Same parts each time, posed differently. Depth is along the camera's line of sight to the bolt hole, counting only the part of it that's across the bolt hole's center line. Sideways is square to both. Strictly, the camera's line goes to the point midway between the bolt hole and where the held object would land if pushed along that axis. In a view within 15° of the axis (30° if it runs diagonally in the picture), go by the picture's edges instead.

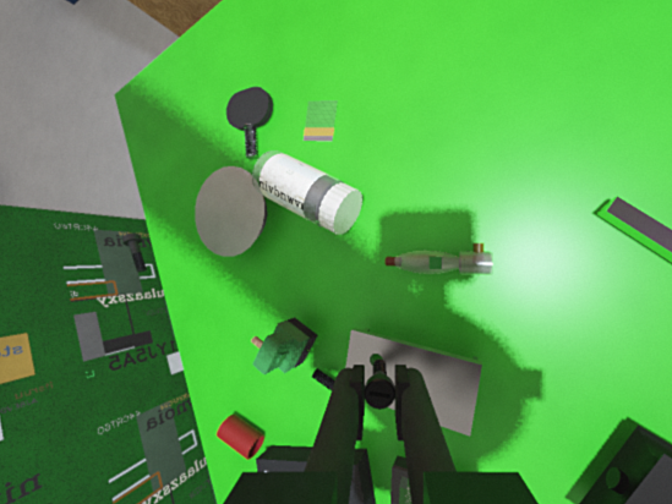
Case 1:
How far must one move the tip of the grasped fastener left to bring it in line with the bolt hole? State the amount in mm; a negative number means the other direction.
4.4
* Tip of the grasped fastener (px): (379, 365)
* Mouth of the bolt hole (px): (376, 360)

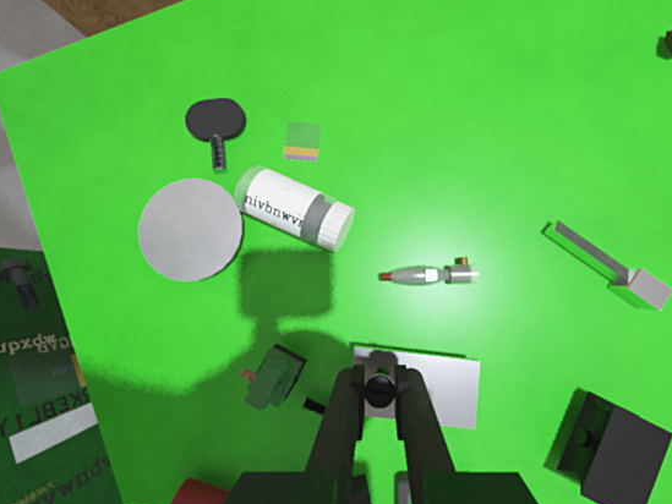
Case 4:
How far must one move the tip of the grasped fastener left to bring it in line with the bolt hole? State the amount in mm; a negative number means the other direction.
-1.3
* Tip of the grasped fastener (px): (380, 376)
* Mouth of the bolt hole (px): (382, 374)

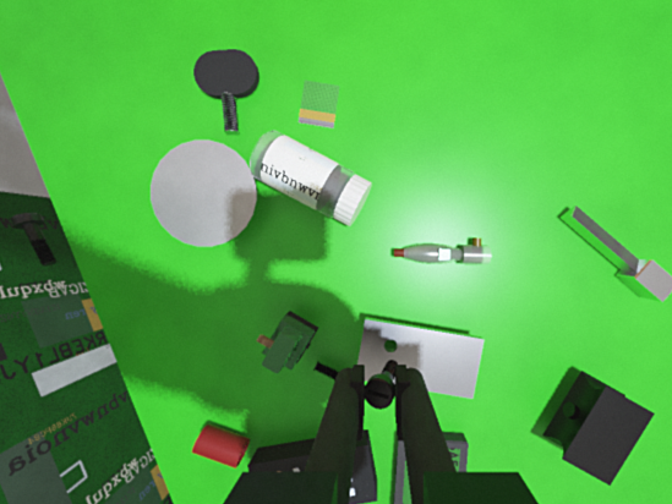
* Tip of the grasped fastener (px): (392, 365)
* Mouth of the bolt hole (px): (390, 345)

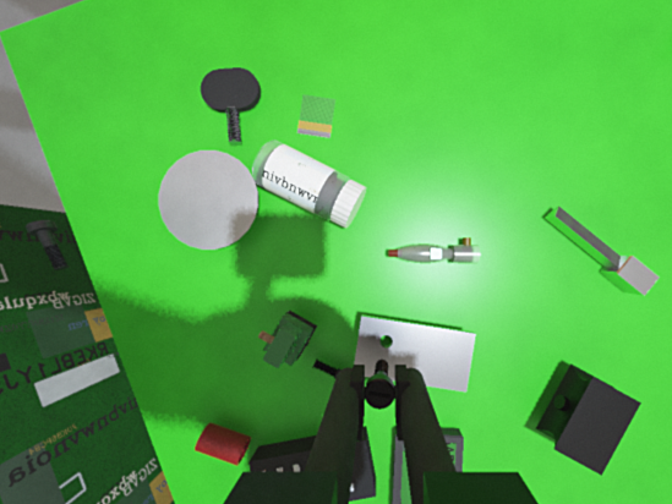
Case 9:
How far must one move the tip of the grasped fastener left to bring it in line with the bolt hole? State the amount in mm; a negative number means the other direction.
-3.7
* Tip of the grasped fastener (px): (381, 365)
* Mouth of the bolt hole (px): (386, 341)

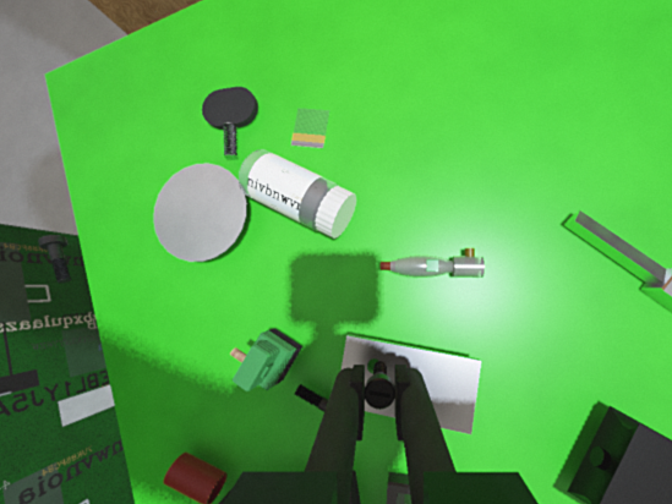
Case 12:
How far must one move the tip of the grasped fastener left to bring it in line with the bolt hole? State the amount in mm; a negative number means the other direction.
3.4
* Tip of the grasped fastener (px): (380, 367)
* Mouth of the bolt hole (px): (374, 366)

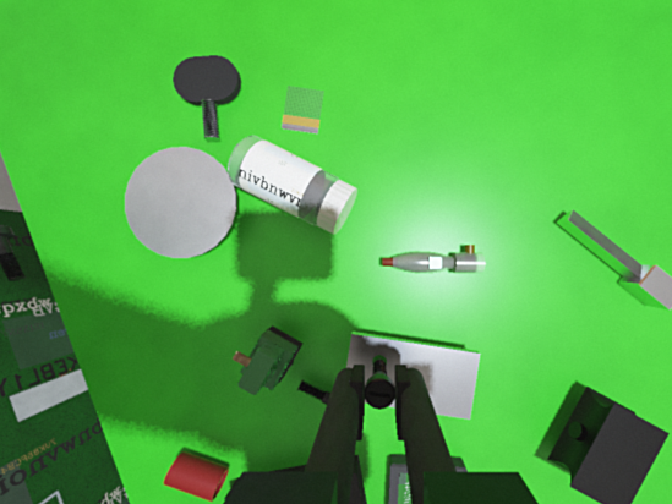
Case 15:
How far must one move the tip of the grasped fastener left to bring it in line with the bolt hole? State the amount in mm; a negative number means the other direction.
0.0
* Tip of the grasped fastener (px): (379, 365)
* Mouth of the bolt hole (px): (379, 362)

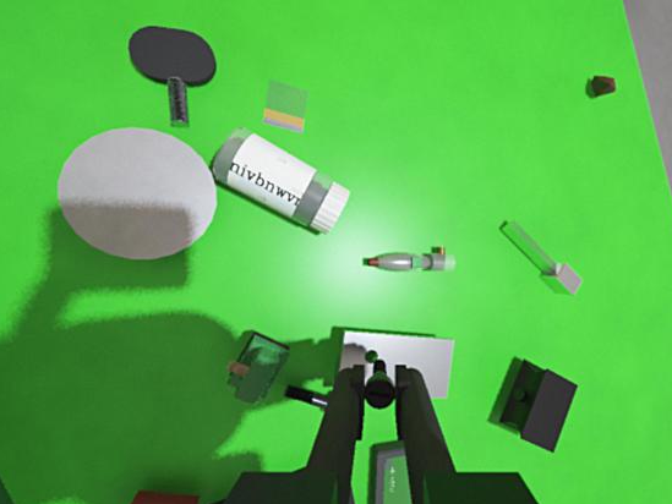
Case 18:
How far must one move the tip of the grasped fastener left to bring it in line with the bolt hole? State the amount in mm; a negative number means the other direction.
0.0
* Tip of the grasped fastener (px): (379, 365)
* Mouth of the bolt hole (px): (371, 356)

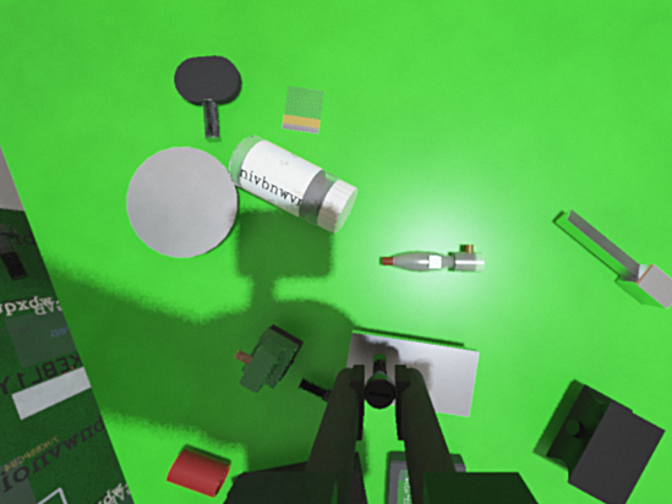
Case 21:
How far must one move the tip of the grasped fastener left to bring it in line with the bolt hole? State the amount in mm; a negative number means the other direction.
0.0
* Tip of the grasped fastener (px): (379, 365)
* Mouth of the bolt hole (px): (379, 360)
